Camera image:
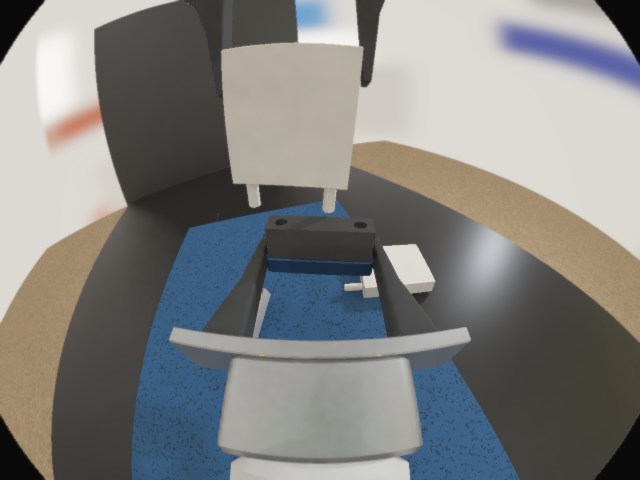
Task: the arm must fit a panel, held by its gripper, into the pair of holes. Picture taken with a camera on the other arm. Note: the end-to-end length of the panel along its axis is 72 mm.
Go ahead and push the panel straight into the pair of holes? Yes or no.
No. Swing the panel's back end 2 degrees left and 7 degrees to the far side, pivoting on its leading end. Shift the panel 13 mm right and 11 mm to the near side. Then guide it straight in.
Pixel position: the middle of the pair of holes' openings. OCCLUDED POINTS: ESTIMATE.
(320, 223)
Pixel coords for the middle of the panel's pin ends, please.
(290, 207)
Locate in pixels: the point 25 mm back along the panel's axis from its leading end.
(289, 158)
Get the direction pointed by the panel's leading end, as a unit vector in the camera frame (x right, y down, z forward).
[-0.05, 0.75, 0.66]
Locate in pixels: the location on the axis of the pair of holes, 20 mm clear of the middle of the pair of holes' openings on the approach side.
(320, 180)
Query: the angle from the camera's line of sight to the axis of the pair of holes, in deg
60
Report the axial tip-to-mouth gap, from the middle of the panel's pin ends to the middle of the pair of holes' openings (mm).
3
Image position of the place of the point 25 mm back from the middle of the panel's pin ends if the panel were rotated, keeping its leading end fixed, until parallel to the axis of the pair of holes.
(288, 156)
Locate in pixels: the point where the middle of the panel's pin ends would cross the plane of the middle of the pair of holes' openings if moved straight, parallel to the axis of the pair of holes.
(291, 212)
